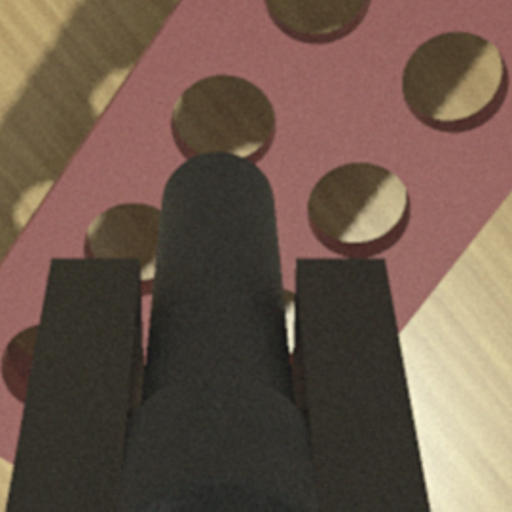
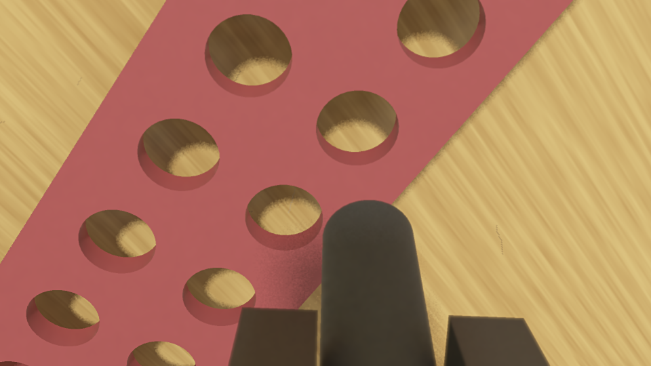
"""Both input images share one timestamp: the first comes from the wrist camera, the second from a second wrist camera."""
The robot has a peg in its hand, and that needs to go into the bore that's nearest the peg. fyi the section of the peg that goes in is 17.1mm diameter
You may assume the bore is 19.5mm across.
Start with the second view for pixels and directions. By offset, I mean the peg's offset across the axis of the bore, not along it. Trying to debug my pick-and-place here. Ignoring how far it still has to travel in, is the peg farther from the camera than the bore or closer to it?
Farther

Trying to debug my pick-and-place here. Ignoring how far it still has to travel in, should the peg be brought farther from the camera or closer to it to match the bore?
Closer
